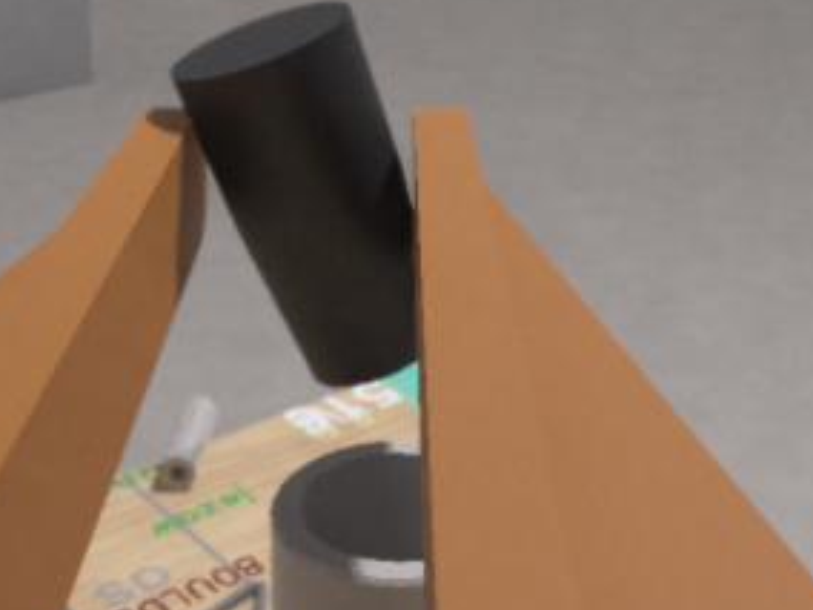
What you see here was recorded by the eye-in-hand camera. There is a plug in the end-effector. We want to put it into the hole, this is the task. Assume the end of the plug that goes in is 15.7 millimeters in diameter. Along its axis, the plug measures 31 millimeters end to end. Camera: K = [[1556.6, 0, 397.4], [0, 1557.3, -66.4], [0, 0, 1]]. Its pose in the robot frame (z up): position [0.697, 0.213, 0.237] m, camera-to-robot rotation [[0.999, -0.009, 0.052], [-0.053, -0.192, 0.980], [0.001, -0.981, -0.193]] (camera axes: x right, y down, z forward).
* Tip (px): [376, 348]
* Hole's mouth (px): [398, 504]
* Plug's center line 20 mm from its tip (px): [301, 149]
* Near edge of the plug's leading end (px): [376, 381]
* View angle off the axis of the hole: 59 degrees
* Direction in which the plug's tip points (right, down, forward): [0.33, 0.93, 0.19]
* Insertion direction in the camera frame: [0.00, 0.98, 0.19]
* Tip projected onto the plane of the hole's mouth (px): [377, 424]
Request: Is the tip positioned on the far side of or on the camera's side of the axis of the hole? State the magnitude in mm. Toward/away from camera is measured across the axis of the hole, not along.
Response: 13.2 mm to the far side
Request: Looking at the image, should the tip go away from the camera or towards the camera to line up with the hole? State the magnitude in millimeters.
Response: 13.2 mm towards
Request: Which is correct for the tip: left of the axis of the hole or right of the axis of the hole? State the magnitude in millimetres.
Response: 1.9 mm left
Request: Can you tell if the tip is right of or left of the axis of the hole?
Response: Left
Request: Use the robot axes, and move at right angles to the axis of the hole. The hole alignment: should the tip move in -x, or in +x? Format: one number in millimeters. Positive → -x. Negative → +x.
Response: -1.3
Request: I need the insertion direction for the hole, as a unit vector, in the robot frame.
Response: [0.00, 0.00, -1.00]
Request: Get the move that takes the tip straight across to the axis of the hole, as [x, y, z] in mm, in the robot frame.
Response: [1.3, -13.3, 0.0]
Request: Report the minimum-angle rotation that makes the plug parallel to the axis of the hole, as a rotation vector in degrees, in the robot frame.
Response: [1, 19, 0]
